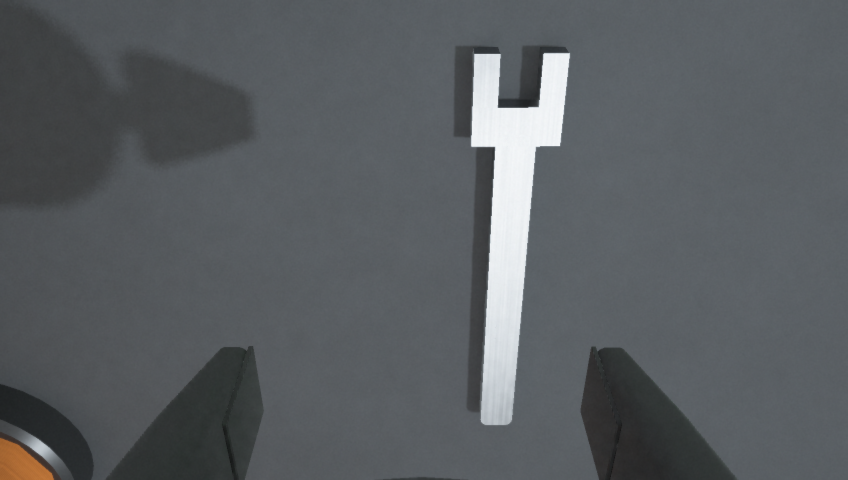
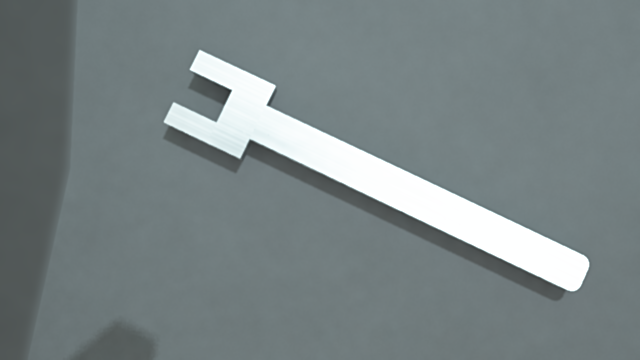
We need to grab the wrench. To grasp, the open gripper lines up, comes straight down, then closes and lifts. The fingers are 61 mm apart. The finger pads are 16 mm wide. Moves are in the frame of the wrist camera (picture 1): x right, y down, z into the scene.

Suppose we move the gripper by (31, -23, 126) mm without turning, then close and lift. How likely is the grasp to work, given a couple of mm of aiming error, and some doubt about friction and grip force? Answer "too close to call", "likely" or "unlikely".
likely

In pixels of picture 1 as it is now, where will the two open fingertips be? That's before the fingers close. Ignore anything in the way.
(425, 247) and (587, 248)

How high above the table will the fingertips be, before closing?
5 mm
